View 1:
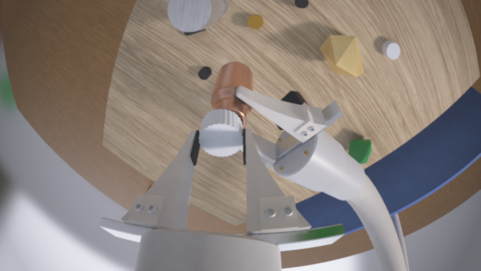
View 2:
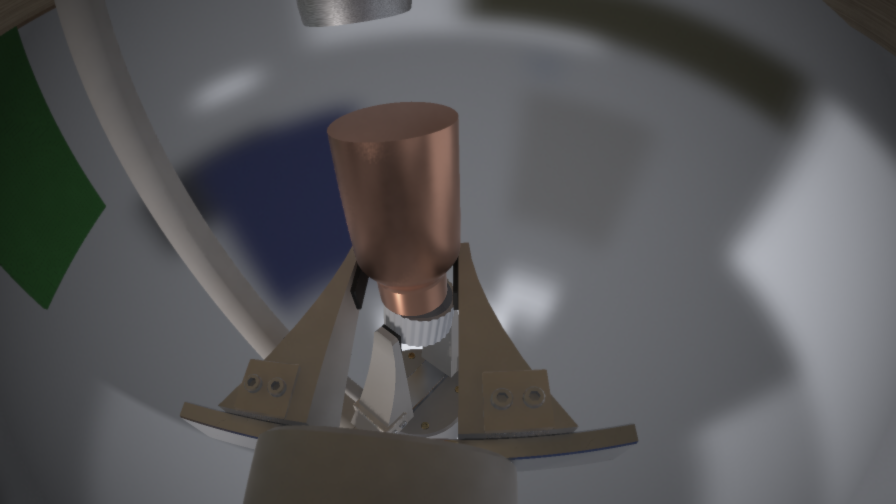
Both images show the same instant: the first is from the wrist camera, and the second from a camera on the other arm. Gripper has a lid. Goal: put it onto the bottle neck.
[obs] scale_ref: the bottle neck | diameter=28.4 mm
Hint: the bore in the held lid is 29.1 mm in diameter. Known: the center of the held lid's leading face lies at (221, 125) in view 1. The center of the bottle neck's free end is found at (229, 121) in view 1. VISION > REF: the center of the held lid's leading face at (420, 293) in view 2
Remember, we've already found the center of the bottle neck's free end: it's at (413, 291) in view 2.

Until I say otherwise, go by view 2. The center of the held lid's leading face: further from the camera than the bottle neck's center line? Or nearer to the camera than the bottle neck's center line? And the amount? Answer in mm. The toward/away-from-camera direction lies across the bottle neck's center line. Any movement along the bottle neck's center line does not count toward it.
further, 5 mm

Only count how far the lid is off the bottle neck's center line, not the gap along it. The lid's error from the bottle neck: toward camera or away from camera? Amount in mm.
Away from camera, 5 mm.

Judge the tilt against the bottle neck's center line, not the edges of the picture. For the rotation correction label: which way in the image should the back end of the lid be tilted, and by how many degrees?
Right, 9°

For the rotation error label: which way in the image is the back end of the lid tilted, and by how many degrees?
Left, 9°
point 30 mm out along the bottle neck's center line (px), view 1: (225, 150)
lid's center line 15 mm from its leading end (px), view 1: (221, 138)
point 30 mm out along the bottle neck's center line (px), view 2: (420, 334)
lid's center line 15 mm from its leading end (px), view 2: (418, 314)
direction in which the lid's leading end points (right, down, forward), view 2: [0.12, -0.77, -0.62]
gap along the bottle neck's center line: 7 mm
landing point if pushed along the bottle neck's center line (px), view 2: (418, 282)
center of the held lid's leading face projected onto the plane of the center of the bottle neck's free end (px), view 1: (222, 120)

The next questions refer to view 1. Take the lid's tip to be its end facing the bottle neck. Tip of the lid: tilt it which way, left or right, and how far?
4° to the right

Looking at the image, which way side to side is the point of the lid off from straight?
Left
